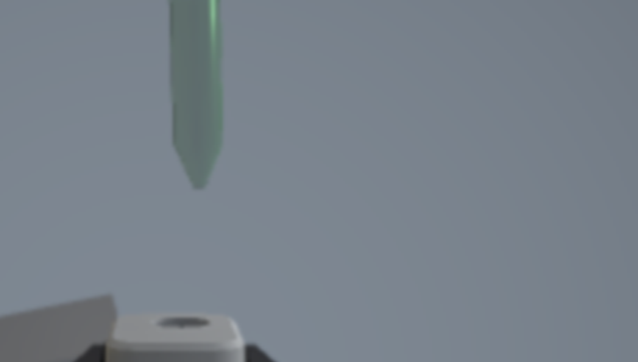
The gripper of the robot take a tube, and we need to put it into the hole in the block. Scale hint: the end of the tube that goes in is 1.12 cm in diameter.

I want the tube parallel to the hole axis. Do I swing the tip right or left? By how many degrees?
left, 1°

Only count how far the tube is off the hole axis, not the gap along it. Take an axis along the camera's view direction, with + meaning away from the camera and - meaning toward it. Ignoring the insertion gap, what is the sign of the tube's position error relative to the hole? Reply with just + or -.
+

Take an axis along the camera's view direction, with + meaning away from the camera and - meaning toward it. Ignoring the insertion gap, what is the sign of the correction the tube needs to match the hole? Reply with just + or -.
-

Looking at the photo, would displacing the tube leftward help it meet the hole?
Yes

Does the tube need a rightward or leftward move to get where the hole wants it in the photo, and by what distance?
Leftward, 4 mm

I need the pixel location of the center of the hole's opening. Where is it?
[181, 322]

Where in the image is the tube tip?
[199, 187]

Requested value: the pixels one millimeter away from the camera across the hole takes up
0.9

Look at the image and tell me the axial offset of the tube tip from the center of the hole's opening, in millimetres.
27 mm

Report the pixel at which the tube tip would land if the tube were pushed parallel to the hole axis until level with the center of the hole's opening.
[198, 306]
